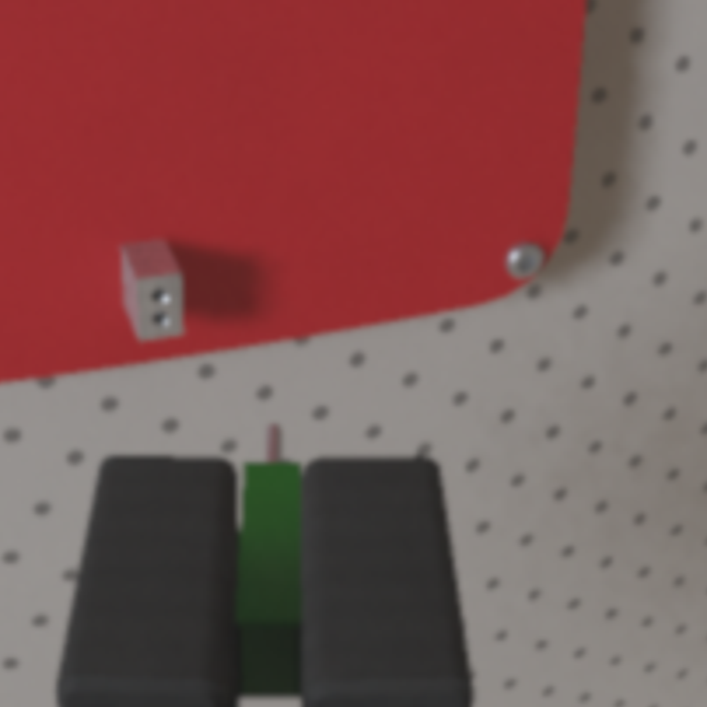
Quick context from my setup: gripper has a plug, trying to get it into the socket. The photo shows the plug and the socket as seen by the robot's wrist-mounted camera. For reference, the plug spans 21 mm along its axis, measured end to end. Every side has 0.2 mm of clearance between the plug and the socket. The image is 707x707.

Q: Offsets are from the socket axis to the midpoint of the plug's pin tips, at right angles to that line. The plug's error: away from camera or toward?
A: Toward the camera.
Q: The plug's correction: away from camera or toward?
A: Away from the camera.
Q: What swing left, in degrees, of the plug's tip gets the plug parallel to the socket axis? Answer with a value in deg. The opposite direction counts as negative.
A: 16
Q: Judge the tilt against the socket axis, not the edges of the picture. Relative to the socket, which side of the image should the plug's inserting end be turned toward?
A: Left
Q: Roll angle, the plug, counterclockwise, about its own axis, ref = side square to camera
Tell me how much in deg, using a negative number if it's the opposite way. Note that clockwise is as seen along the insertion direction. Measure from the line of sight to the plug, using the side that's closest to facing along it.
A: 1
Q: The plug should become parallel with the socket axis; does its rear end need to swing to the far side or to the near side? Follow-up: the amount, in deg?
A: far side, 8°
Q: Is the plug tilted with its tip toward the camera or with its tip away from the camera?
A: It's tilted 8° with its tip away from the camera.
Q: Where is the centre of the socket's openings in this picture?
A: [160, 307]
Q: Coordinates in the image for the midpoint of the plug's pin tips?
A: [273, 444]
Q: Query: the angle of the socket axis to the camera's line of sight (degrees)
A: 34°
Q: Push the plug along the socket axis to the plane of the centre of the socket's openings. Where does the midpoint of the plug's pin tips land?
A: [148, 196]
